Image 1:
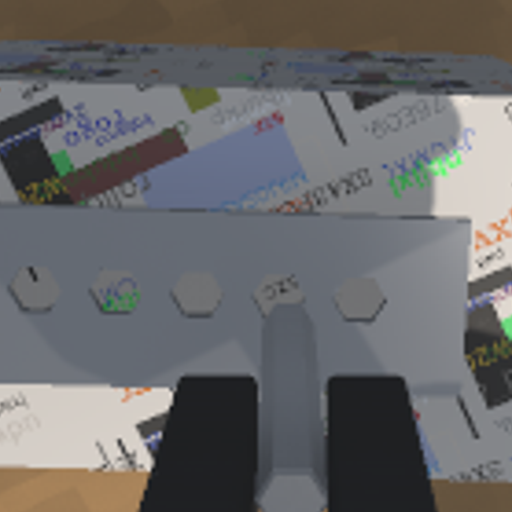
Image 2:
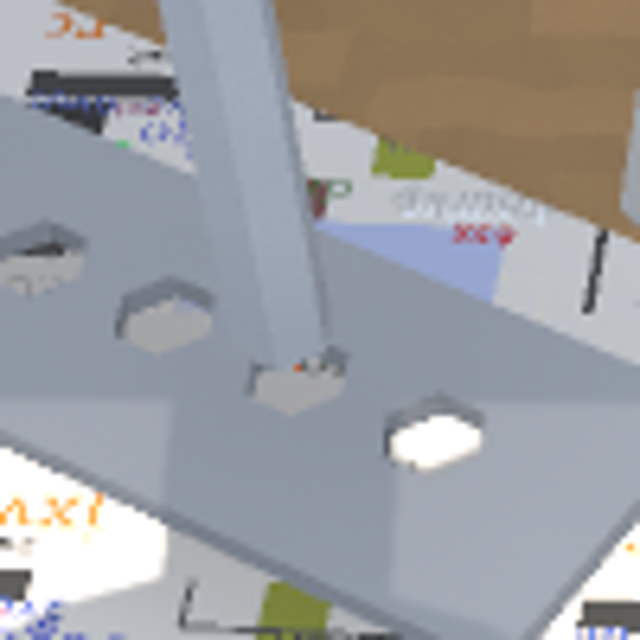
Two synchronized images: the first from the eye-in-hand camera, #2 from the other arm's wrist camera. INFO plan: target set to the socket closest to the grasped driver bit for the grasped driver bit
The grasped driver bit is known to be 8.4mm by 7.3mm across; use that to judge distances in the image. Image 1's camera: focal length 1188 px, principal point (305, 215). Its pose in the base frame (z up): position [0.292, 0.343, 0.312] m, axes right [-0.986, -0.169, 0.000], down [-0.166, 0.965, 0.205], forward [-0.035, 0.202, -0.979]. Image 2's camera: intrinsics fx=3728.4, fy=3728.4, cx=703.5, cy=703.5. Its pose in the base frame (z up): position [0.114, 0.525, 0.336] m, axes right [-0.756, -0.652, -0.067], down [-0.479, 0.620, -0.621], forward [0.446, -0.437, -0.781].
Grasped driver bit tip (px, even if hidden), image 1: (288, 323)
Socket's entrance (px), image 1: (278, 297)
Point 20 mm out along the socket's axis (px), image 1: (275, 333)
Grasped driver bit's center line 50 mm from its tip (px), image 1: (291, 443)
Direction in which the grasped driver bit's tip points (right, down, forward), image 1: [-0.02, -0.21, 0.98]
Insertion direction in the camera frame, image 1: [0.00, -0.20, 0.98]
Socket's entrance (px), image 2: (297, 374)
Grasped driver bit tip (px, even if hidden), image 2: (283, 338)
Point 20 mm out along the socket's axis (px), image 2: (257, 195)
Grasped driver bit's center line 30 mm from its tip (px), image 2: (226, 55)
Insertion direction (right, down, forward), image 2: [0.07, 0.62, 0.78]
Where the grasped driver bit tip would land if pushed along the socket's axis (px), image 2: (297, 400)
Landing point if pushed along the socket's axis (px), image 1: (289, 311)
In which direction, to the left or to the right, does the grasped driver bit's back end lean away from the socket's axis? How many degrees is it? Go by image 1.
Right, 1°
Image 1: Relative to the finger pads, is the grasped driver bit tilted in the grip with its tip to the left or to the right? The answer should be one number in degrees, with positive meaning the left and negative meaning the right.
1
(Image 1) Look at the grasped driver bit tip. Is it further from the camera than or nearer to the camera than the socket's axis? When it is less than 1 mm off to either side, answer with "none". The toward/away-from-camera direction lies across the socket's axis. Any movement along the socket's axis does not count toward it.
Further
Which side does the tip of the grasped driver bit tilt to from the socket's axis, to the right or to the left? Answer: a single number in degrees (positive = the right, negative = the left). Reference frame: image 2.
-1
